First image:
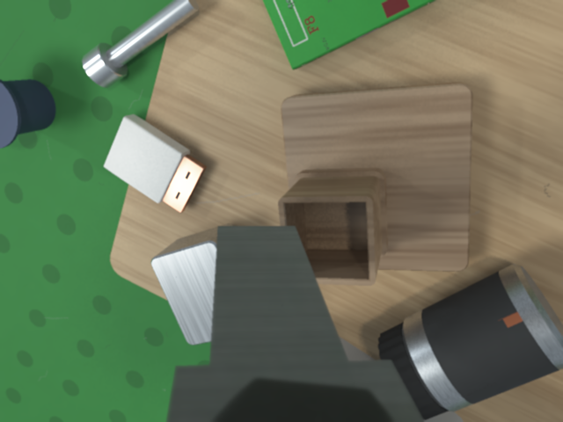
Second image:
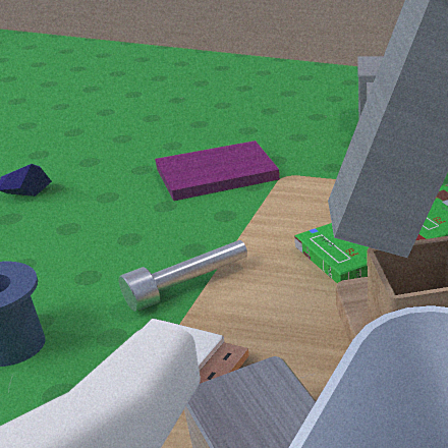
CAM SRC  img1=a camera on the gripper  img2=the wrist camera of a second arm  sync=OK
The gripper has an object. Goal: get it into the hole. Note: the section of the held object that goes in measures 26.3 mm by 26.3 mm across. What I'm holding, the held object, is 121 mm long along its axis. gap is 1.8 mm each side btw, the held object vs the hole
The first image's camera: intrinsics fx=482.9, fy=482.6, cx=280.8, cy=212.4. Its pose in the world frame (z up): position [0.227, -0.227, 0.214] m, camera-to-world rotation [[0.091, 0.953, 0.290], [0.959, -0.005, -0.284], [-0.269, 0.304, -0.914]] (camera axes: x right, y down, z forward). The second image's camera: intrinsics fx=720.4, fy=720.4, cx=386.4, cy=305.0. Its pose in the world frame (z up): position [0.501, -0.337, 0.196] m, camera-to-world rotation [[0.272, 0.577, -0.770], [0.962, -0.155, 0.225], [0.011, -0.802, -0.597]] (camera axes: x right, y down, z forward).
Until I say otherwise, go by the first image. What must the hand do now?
Swing the object's tail end 22° left, pivoting on its leading end. Twist it 8° counterclockwise, as seen from its tail end. Shift the object 21.4 mm right and 2.4 mm up in the image. Then push it straight in.
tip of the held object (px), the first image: (255, 261)
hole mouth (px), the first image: (326, 241)
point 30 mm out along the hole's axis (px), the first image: (309, 275)
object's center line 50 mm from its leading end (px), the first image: (266, 341)
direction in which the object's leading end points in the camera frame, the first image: [-0.10, -0.31, 0.95]
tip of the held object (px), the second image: (366, 228)
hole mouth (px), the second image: (423, 265)
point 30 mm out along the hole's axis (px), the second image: (426, 192)
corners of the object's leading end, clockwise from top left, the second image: (327, 200), (395, 220), (407, 257), (334, 237)
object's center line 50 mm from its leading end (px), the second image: (423, 94)
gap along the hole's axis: 19.1 mm
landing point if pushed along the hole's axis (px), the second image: (367, 274)
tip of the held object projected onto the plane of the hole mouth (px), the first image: (271, 241)
